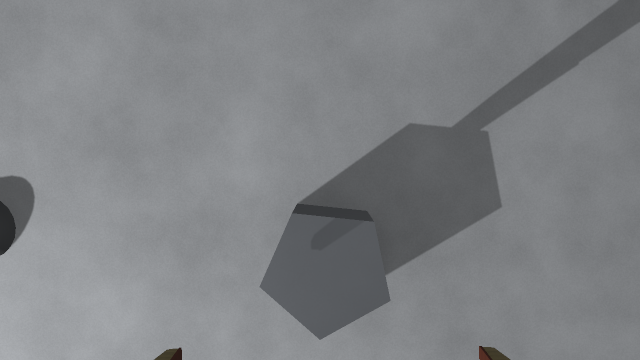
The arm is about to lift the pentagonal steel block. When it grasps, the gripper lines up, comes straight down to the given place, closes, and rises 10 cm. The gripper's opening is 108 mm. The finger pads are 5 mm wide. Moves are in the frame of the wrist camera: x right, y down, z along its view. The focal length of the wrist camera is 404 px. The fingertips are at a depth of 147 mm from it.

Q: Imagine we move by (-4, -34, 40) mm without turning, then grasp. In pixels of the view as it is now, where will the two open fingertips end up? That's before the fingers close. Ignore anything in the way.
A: (202, 243) and (434, 240)

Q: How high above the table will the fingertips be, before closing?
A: 15 mm

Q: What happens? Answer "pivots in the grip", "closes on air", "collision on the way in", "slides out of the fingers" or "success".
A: success

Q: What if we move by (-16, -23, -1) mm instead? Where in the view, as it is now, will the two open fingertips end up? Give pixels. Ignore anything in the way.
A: (137, 290) and (435, 287)
